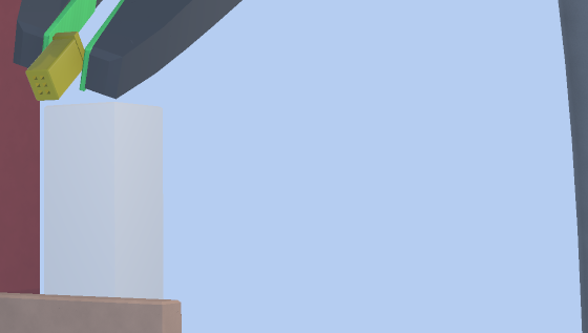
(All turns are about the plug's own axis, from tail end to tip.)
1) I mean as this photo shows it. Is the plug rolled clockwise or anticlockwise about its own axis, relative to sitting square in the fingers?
anticlockwise
